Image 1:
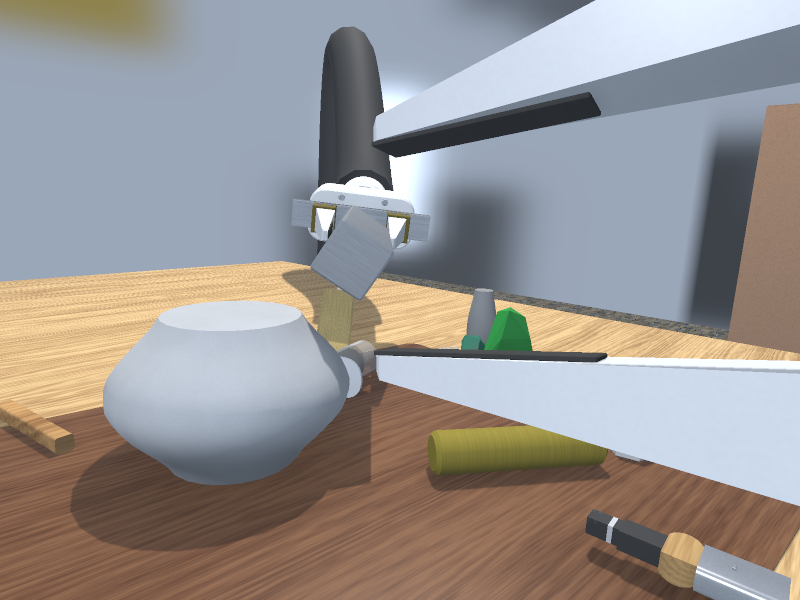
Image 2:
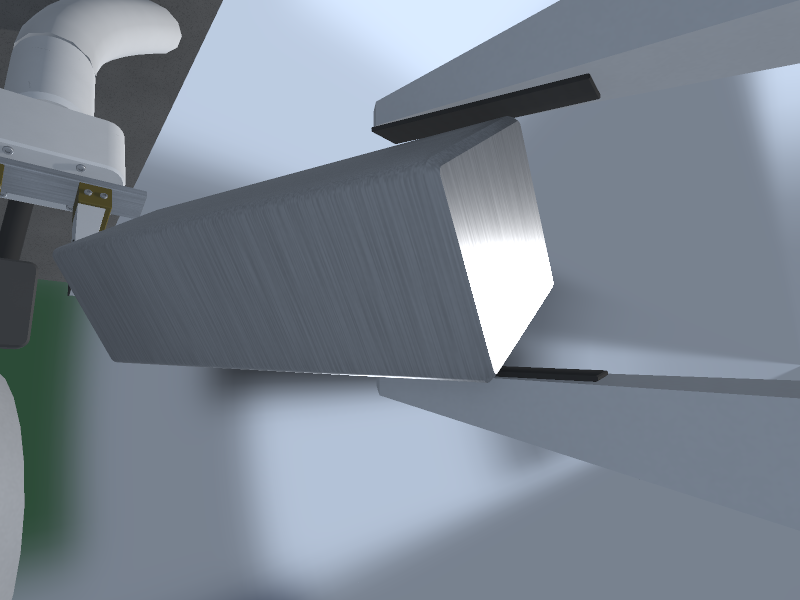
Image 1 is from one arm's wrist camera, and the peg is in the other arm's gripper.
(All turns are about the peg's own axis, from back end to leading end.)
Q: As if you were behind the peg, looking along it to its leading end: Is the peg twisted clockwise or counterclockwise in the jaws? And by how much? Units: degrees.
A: counterclockwise, 28 degrees
